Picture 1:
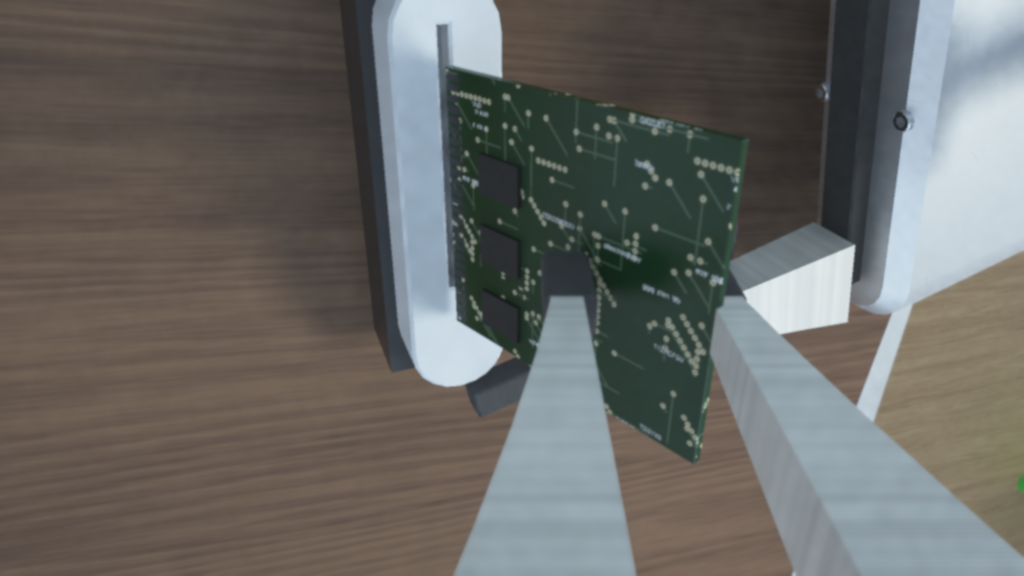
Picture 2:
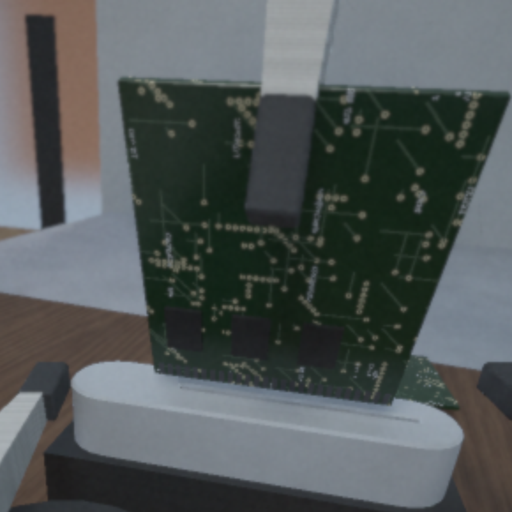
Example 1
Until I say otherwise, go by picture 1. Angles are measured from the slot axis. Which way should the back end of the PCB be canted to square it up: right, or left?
It should be canted left.
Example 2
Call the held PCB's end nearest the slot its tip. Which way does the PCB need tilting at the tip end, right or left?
Right
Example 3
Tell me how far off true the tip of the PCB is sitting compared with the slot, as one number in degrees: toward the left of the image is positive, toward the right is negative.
22°
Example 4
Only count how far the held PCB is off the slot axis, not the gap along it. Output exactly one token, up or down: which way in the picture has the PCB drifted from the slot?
down
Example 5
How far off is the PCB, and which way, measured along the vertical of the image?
6.4 mm toward the bottom
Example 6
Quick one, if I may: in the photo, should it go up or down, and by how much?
Up, 6.4 mm
